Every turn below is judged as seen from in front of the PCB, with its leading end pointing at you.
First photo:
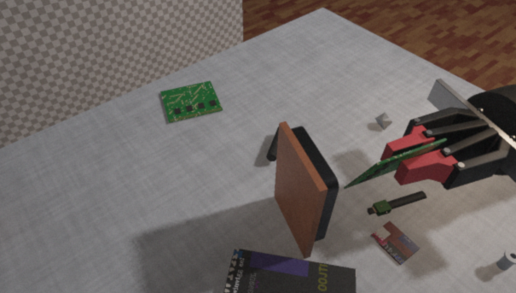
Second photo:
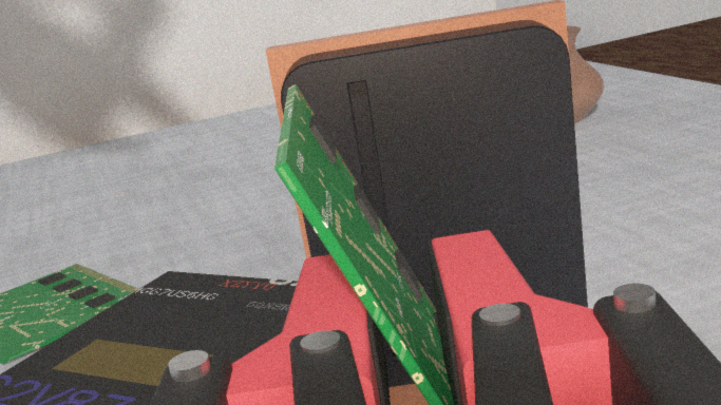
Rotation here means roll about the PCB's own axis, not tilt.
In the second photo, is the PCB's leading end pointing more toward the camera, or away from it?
away

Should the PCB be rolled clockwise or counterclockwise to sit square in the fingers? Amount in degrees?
counterclockwise, 22 degrees
